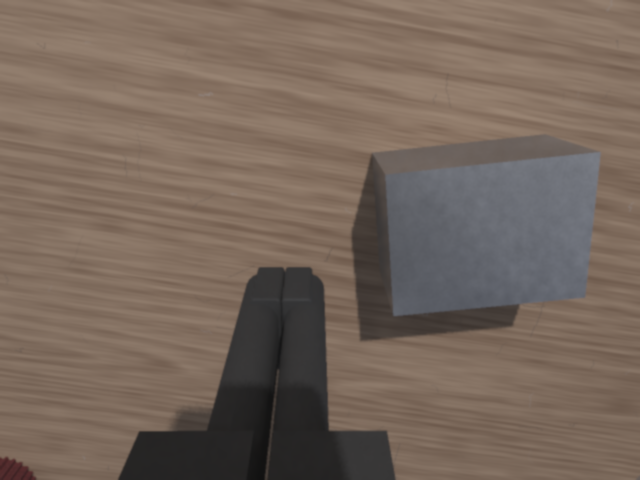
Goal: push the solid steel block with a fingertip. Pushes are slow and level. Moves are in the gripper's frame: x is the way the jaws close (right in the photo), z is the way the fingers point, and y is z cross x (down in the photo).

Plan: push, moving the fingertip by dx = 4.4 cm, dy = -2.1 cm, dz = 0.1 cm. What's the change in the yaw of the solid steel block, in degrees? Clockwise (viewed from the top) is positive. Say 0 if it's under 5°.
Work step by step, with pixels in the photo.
The push goes from [285, 299] to [419, 243].
In the photo, it goes mostly right.
The center of mass is at [472, 221].
The push's line passes through the center of mass.
Pushing right, through the center of mass, slides it with almost no turn.
Answer: 0

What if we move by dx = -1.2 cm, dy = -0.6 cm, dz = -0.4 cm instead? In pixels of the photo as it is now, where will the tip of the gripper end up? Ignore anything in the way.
[247, 291]

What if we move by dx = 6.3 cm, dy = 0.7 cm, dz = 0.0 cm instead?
[466, 316]
